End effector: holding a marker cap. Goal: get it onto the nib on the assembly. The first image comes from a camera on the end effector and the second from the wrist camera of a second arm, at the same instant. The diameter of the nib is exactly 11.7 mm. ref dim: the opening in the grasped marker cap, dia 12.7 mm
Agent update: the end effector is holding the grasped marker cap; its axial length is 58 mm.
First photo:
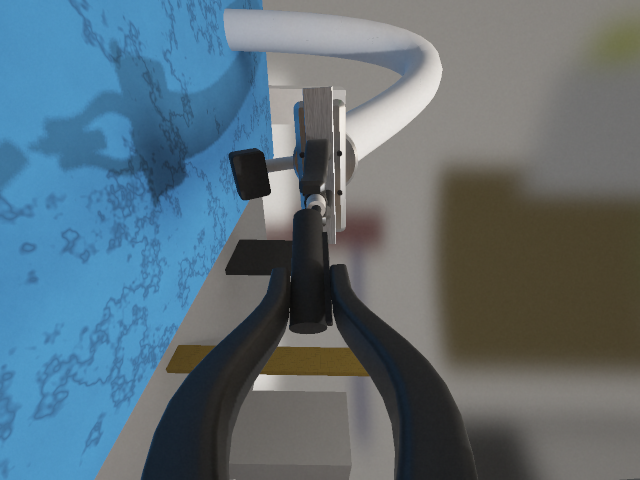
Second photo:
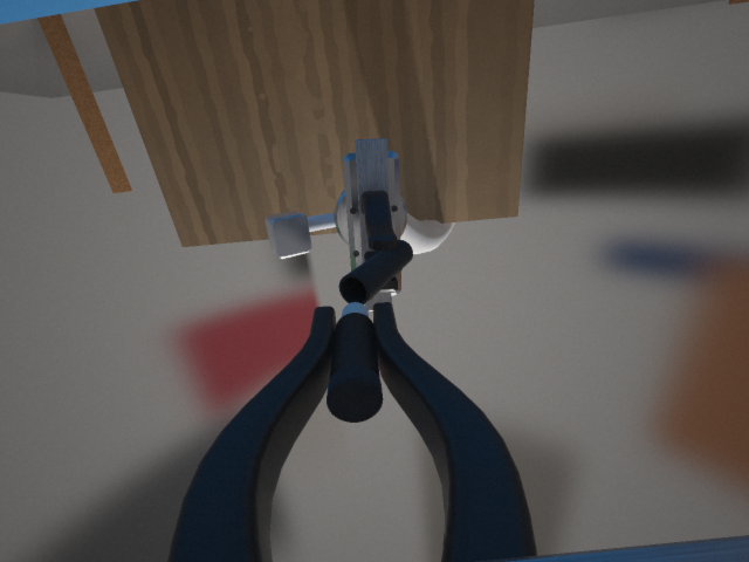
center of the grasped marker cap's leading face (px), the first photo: (307, 217)
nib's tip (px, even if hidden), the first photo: (316, 214)
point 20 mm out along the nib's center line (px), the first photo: (317, 229)
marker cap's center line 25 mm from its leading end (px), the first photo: (308, 258)
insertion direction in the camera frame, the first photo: [-0.03, -0.44, 0.90]
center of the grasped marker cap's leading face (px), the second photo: (353, 290)
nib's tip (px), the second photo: (355, 305)
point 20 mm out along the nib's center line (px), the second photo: (355, 287)
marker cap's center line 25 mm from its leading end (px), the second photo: (377, 271)
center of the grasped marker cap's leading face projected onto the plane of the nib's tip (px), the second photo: (353, 295)
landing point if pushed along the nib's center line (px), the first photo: (307, 214)

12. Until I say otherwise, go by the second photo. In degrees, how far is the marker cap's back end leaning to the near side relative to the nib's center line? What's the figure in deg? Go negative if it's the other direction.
4

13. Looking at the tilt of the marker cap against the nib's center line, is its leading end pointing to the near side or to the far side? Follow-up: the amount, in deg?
4 degrees to the far side

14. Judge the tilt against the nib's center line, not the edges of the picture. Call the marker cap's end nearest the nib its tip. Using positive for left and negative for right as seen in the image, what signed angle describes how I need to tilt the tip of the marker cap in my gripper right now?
-29°

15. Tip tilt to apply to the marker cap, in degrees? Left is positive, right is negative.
-29°

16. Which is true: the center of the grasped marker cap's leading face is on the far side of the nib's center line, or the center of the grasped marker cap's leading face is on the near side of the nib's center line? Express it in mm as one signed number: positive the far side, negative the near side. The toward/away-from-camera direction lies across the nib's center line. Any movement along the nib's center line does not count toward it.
-4.6
